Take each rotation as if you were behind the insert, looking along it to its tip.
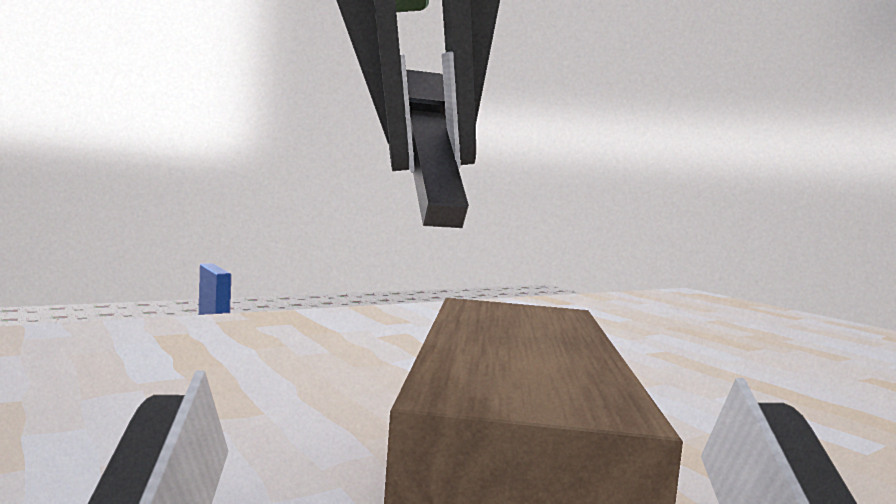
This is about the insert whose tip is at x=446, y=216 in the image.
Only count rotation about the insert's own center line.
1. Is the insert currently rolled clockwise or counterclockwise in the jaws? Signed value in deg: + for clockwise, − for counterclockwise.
-12
